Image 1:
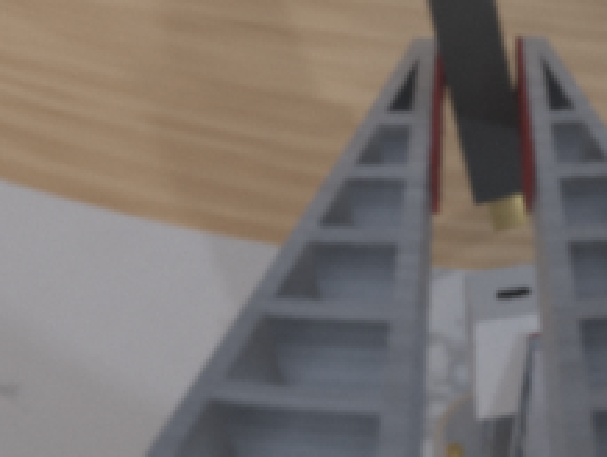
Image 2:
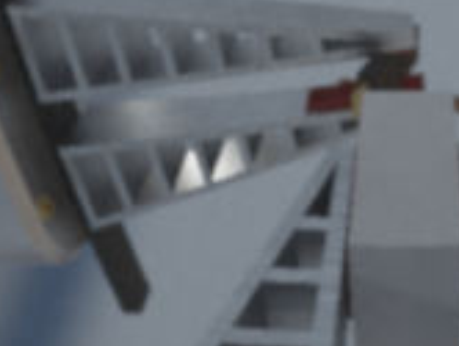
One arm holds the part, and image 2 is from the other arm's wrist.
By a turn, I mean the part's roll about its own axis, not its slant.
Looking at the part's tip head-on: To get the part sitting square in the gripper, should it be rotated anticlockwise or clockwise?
anticlockwise
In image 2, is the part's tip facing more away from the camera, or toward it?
toward
